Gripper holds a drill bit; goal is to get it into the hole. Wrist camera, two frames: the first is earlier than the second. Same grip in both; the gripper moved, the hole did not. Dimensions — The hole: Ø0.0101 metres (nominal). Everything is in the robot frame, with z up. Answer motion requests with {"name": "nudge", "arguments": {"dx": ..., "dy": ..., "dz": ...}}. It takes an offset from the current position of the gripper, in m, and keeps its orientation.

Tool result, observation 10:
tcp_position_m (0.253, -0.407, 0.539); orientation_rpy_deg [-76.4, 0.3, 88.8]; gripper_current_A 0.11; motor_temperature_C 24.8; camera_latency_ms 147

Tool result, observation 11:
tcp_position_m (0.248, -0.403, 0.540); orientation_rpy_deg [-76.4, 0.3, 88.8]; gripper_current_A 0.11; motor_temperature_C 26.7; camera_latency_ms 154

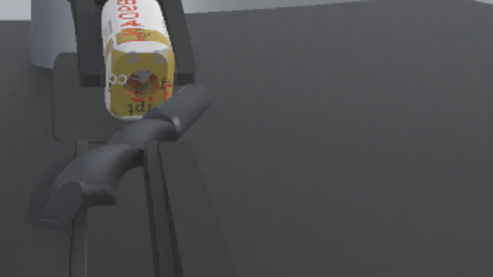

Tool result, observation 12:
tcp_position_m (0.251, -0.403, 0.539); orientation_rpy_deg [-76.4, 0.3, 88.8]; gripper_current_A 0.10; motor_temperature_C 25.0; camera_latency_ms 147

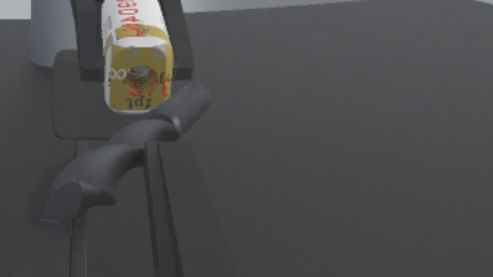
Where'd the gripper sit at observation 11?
(0.248, -0.403, 0.540)
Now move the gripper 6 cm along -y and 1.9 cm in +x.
{"name": "nudge", "arguments": {"dx": 0.019, "dy": -0.060, "dz": 0.000}}
